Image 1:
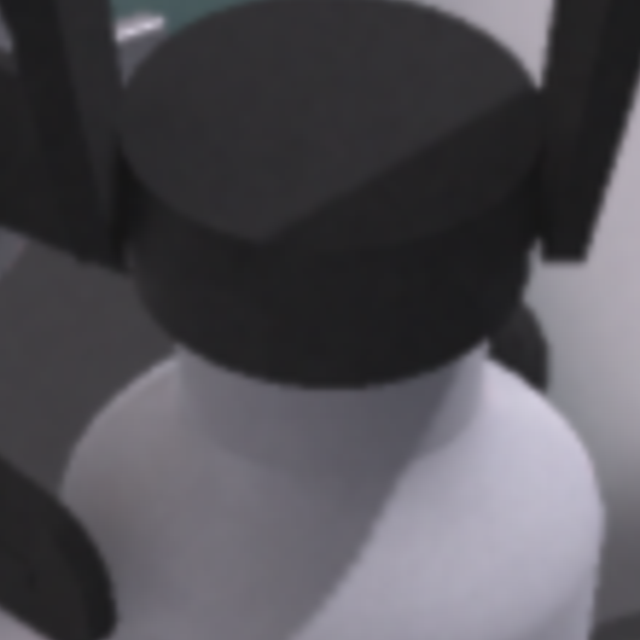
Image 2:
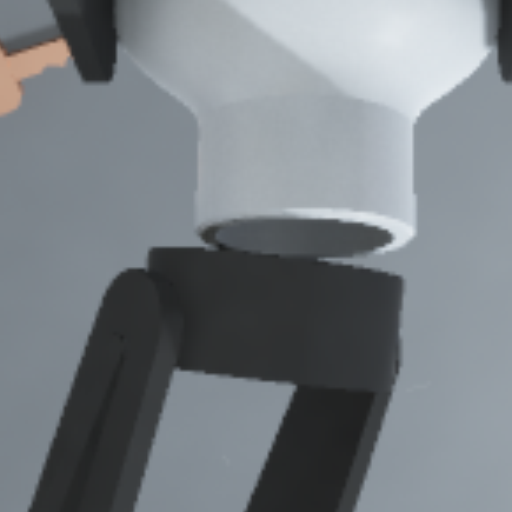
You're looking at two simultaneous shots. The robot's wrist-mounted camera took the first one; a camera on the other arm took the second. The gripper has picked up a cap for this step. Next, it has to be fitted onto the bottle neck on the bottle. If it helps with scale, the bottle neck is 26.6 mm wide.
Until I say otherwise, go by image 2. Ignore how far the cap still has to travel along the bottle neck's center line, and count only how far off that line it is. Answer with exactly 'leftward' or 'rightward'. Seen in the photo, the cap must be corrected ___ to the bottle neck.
rightward

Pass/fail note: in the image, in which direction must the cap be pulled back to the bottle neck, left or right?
Right

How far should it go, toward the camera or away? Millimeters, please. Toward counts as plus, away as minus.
+3.8 mm

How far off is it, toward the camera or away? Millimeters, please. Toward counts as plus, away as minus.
-3.8 mm

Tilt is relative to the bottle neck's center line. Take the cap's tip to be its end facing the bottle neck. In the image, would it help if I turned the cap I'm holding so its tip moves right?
No

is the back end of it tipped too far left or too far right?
left

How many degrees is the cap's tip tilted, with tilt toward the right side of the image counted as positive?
6°

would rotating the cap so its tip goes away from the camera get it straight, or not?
yes

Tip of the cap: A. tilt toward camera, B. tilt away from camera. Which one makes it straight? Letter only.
B
